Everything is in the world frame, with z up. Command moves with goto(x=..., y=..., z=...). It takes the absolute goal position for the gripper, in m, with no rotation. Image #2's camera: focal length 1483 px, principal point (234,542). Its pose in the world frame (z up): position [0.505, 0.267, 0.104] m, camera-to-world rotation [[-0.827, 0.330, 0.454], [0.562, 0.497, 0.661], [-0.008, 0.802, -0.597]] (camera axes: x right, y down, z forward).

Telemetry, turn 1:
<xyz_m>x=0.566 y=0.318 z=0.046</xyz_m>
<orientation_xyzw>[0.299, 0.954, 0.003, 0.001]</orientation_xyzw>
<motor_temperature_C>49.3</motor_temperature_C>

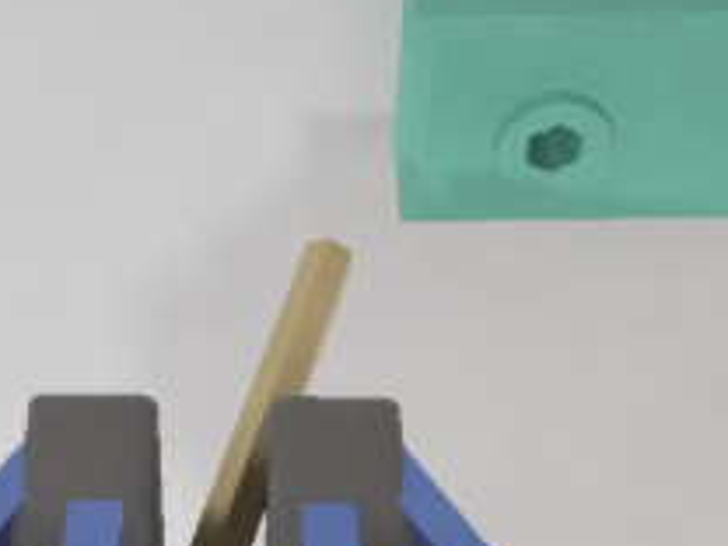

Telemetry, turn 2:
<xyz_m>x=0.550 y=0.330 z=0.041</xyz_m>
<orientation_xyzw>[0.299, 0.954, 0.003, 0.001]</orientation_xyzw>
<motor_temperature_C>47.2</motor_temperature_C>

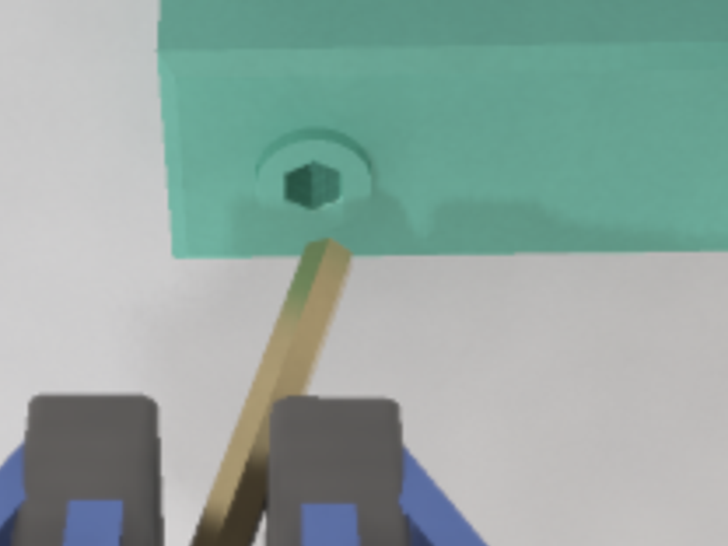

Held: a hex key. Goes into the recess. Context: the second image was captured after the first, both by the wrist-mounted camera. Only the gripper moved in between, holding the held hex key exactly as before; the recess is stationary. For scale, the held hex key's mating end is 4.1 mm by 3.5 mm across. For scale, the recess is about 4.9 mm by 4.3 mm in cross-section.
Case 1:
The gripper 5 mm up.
goto(x=0.550, y=0.330, z=0.046)
